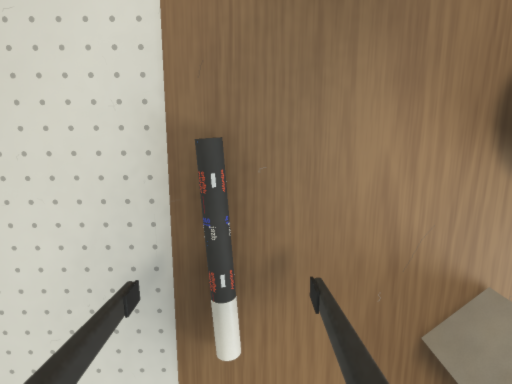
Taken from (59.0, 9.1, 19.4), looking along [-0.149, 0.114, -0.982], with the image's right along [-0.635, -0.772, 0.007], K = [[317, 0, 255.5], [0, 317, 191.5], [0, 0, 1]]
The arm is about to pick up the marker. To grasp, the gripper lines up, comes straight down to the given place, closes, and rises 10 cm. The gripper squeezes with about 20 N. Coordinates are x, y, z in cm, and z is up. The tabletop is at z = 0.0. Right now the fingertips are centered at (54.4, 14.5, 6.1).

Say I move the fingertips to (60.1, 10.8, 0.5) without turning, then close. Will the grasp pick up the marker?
Yes

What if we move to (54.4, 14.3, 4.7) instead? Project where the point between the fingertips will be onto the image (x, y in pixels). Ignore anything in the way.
(230, 272)

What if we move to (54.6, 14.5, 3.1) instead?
(227, 258)

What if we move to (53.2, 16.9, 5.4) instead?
(205, 327)
